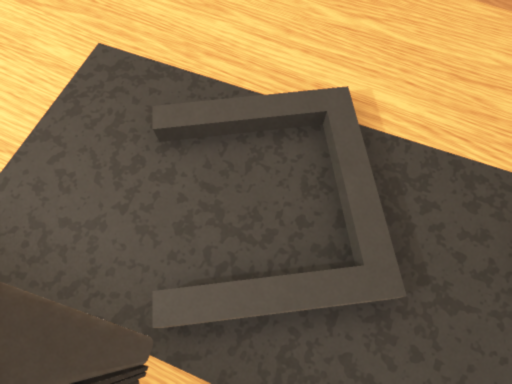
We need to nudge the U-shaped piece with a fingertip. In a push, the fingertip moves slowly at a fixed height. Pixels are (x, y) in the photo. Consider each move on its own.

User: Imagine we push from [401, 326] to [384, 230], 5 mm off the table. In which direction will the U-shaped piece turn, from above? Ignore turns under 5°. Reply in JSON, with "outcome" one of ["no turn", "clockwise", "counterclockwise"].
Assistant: {"outcome": "counterclockwise"}

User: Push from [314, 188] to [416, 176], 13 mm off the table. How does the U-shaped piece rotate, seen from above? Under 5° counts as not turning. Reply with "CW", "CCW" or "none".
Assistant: none

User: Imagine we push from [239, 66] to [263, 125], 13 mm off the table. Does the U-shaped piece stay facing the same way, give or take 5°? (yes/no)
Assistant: yes

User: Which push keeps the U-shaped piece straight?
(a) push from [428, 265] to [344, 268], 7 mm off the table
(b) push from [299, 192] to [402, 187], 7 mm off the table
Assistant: (b)

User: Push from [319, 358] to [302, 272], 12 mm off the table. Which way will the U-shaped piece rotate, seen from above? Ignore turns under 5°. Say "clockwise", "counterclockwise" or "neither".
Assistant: neither

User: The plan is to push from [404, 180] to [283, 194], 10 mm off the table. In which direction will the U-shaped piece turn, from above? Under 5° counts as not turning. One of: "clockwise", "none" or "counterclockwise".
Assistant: none

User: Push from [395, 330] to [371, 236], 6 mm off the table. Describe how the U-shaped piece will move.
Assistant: It slides, and turns counterclockwise by about 10° (seen from above).

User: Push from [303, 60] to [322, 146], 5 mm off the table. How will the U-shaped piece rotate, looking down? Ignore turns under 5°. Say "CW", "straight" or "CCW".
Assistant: CW

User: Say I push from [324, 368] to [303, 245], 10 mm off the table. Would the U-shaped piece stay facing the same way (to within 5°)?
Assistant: Yes.
